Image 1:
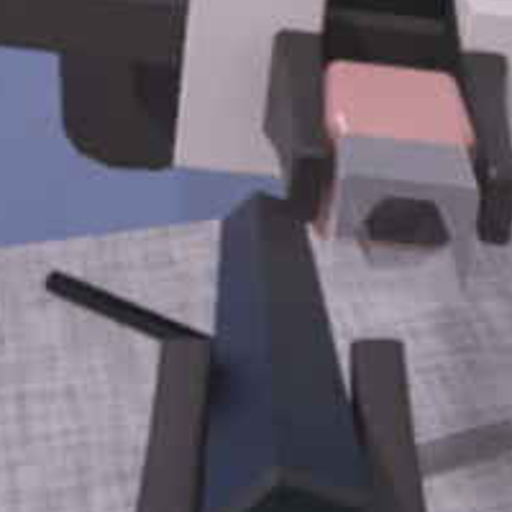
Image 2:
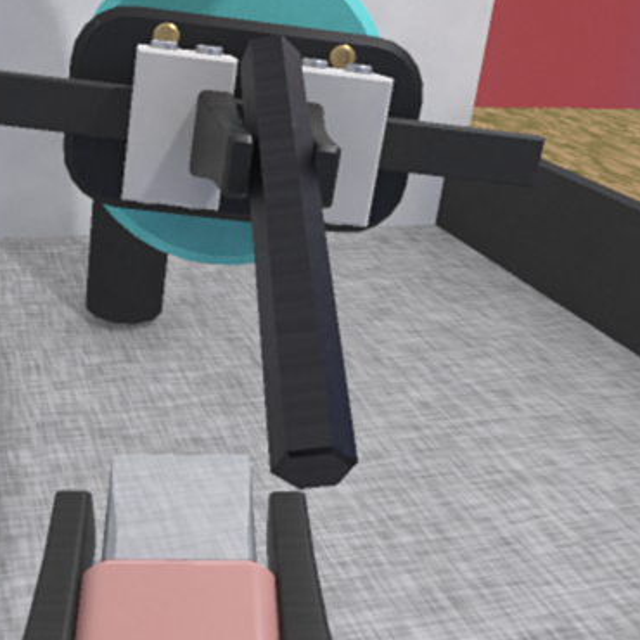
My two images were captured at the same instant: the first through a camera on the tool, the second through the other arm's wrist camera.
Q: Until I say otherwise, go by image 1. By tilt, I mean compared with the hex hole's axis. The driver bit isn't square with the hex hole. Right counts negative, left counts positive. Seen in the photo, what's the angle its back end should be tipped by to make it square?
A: 3°

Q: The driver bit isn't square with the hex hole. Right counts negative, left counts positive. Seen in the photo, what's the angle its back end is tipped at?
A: -3°

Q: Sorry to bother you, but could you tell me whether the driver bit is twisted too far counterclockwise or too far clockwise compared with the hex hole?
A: Clockwise

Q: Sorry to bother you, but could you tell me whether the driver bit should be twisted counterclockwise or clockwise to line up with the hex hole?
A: Counterclockwise

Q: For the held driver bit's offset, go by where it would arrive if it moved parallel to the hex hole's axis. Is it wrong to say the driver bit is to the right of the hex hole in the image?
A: Yes

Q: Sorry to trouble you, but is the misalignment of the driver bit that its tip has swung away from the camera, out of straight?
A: Yes

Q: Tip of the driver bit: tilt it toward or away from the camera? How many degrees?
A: Toward, 12°

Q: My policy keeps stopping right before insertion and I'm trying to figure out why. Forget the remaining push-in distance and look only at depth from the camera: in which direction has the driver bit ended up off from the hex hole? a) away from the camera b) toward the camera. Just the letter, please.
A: b
